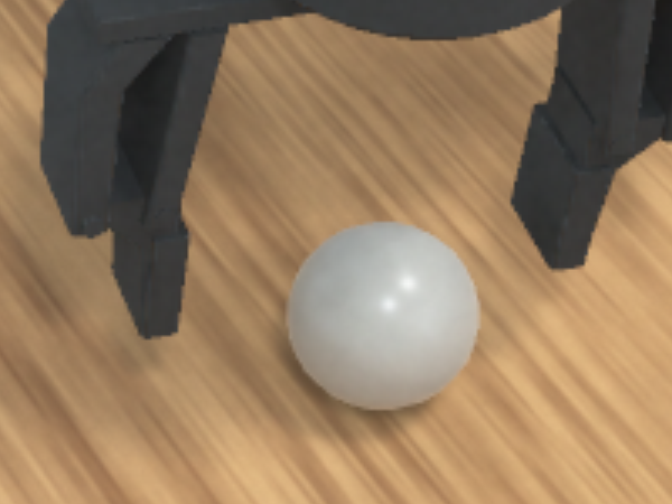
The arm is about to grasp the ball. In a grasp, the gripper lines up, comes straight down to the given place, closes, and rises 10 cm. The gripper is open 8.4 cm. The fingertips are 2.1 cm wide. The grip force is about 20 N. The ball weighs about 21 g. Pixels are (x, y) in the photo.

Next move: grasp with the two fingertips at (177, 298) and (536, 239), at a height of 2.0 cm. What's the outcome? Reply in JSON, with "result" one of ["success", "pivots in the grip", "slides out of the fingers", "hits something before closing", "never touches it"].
{"result": "success"}
